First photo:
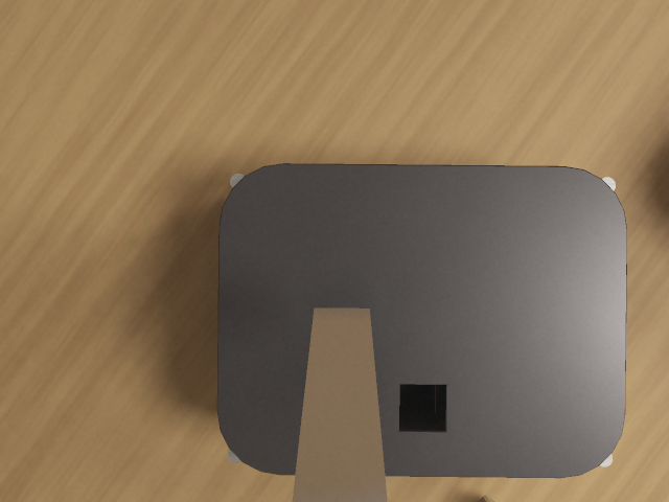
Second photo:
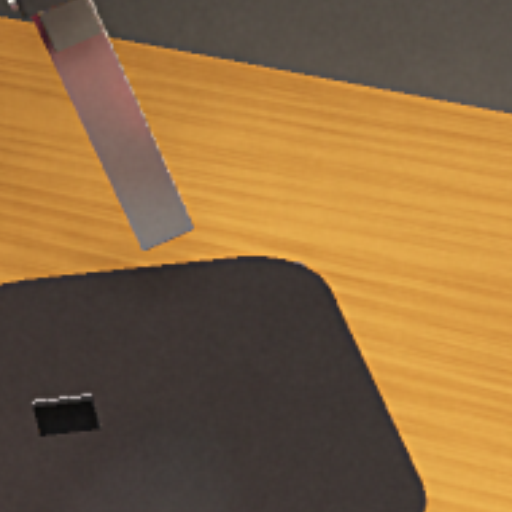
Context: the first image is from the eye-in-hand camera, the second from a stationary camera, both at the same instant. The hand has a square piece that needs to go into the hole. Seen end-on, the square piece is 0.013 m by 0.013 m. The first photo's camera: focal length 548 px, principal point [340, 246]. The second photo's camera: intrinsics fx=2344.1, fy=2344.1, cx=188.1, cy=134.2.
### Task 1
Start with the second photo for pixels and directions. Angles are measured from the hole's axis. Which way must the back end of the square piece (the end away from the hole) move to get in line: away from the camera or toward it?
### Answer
Away from the camera
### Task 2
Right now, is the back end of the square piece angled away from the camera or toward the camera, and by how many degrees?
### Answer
Toward the camera, 3 degrees
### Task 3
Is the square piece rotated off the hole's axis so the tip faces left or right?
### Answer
right
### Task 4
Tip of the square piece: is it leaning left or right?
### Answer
Right.
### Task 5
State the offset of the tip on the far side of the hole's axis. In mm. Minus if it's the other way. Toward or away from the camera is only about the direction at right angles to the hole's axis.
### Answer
+28.3
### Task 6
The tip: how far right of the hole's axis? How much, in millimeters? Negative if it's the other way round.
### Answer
+23.7
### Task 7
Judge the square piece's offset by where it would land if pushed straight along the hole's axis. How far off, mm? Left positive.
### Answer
-23.7 mm
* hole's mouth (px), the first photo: [422, 408]
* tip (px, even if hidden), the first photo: [341, 330]
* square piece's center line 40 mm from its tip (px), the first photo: [340, 447]
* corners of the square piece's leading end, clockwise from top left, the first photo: [317, 309], [366, 309], [364, 351], [317, 351]
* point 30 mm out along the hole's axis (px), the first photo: [441, 444]
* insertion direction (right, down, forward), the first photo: [0.00, 0.00, 1.00]
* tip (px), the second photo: [164, 228]
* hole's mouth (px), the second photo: [66, 415]
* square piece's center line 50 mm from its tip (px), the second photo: [83, 53]
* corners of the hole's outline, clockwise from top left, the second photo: [31, 401], [91, 394], [101, 428], [40, 436]
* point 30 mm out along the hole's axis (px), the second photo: [61, 302]
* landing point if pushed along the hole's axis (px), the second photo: [166, 344]
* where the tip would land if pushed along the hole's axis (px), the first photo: [341, 314]
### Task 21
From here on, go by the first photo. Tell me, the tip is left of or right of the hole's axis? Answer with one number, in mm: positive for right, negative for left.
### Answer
-24.2
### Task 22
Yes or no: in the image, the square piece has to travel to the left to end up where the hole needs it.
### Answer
No
